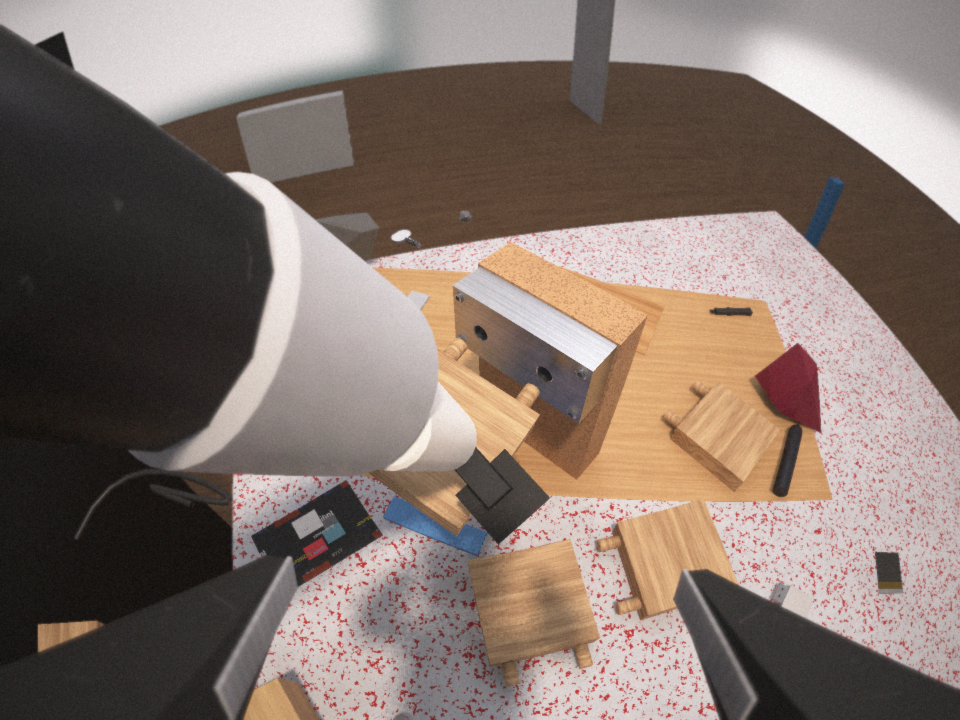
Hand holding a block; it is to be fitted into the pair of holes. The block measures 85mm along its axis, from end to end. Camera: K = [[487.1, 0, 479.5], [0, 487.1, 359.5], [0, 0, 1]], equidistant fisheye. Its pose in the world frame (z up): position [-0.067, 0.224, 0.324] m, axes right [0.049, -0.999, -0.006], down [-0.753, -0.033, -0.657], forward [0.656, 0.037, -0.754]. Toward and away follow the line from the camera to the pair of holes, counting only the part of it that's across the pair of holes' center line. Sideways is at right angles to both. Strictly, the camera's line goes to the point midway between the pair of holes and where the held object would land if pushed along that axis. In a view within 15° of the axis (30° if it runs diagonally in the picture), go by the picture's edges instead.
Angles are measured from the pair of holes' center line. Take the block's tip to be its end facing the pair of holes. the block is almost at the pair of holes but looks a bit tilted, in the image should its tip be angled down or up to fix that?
its tip should be angled down.
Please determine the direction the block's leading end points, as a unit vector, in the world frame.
[0.86, -0.51, 0.07]
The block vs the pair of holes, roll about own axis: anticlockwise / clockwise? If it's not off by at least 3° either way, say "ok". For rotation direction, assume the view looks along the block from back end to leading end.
clockwise
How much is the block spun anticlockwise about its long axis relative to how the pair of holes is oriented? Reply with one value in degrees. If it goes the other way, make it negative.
-11
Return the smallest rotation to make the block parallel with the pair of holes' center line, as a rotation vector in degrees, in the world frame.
[2, 3, -9]
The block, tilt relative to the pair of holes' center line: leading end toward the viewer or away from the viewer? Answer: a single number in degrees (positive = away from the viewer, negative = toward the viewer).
1
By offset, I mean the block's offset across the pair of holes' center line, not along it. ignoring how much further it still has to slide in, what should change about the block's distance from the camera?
make it farther
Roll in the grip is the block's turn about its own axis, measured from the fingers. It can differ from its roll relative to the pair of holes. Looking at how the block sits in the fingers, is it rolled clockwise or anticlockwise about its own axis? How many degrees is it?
0°
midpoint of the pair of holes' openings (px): (511, 353)
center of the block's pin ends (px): (496, 365)
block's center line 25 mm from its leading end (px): (470, 398)
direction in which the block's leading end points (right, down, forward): [0.55, -0.67, 0.49]
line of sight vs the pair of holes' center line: 58°
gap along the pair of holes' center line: 15 mm
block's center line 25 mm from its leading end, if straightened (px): (464, 393)
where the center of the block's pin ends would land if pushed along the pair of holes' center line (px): (514, 350)
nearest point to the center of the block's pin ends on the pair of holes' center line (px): (494, 368)
